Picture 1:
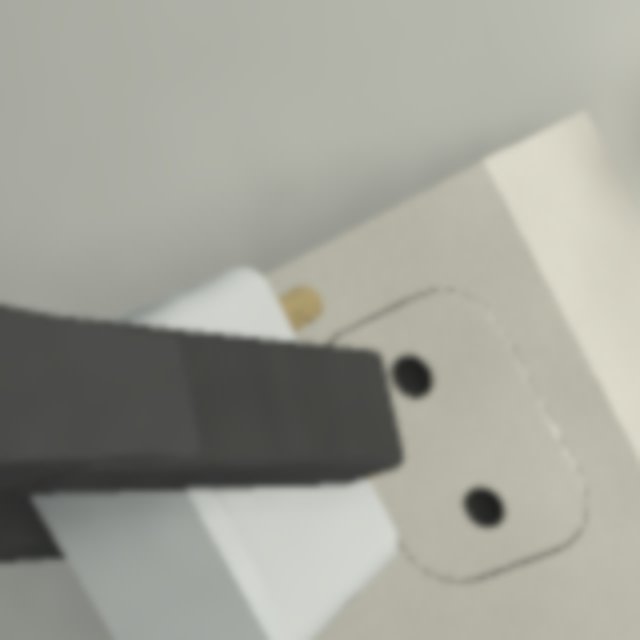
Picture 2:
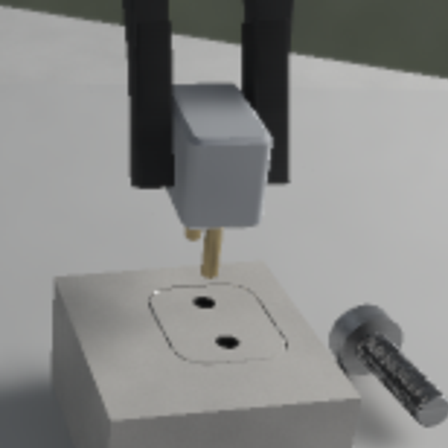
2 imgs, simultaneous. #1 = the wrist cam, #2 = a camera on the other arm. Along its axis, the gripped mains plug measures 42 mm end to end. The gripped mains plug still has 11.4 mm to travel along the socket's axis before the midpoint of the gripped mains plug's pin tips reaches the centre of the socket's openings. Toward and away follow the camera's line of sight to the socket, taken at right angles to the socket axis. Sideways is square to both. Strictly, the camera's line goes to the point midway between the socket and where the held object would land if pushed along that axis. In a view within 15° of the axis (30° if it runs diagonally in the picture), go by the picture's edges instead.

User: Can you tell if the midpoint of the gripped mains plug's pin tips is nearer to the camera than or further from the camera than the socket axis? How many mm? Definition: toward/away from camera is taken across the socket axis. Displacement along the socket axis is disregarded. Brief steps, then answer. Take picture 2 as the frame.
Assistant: Picture 2: tip at (200, 256), socket at (215, 321)
Picture 1: tip at (345, 375), socket at (448, 442)
Let g be the gap along the axis, d the offset away from picture 2's camera, and s the offset to the right in picture 2
s ≈ -5.4 mm
In picture 2 it looks 16.5 mm out along the axis: 0.85 g + 0.53 d + 0.01 s = 16.5
In picture 1 it looks 3.8 mm out along the axis: 0.56 g - 0.48 d - 0.68 s = 3.8
Solving: g = 11.4 mm, d = 13.0 mm
Final answer: 13.0 mm further

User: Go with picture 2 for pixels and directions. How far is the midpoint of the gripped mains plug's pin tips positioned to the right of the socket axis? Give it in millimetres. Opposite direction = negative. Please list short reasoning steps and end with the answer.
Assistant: Tip at (200, 256), socket at (215, 321)
Gap along the axis ≈ 11.4 mm
Pushed straight in, it lands at (197, 293)
Its miss has a component of 21.2 px to the left
Scale that way ≈ 3.92 px/mm
Offset = 21.2 / 3.92 = 5.4 mm
Final answer: -5.4

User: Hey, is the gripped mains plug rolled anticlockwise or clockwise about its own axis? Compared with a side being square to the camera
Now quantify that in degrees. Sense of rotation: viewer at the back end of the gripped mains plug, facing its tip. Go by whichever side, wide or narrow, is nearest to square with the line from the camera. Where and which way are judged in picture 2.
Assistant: 16 degrees anticlockwise

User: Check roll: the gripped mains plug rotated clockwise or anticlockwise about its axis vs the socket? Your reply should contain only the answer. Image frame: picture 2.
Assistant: clockwise

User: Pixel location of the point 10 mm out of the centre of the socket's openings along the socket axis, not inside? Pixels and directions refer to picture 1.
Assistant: (412, 473)

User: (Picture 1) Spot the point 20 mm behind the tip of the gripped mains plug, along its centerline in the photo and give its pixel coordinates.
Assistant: (254, 442)

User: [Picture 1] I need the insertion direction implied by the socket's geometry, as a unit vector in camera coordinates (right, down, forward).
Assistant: [0.31, -0.38, 0.87]

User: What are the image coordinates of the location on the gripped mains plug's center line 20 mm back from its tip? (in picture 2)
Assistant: (207, 188)

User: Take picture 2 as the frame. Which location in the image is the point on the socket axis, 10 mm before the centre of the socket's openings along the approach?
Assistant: (219, 288)

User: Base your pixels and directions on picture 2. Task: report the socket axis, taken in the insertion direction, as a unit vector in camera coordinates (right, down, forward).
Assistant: [0.01, 0.87, 0.48]

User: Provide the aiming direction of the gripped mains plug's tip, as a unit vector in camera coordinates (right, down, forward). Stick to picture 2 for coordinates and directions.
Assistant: [0.01, 0.86, 0.51]

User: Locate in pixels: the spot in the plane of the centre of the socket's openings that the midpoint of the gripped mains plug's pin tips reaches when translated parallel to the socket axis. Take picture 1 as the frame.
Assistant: (390, 345)
